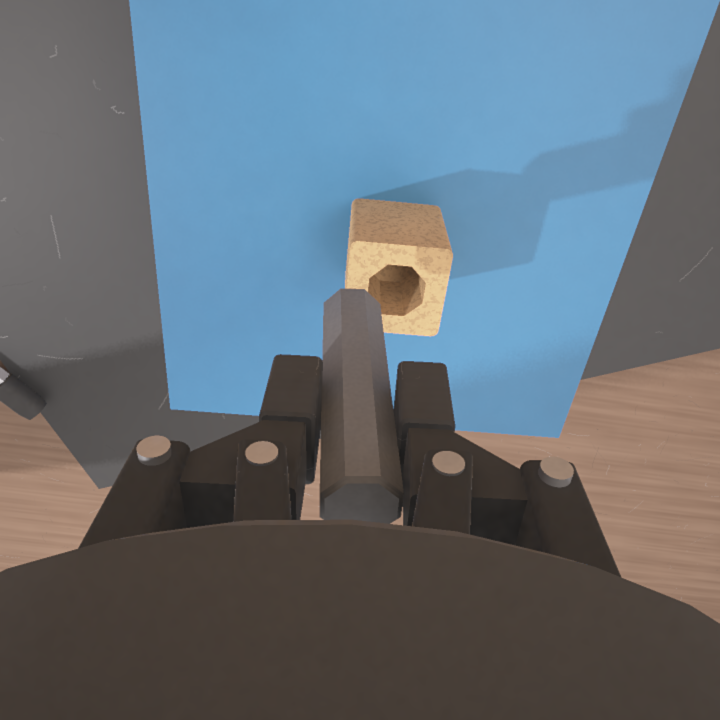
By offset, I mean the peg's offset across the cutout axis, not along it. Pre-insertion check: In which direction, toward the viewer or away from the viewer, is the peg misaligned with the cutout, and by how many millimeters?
Toward the viewer, 5.9 mm

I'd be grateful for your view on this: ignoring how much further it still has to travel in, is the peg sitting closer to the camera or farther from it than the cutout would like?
closer

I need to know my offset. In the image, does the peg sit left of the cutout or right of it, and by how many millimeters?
Left of it, 10.7 mm

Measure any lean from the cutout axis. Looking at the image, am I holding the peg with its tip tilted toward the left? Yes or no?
Yes
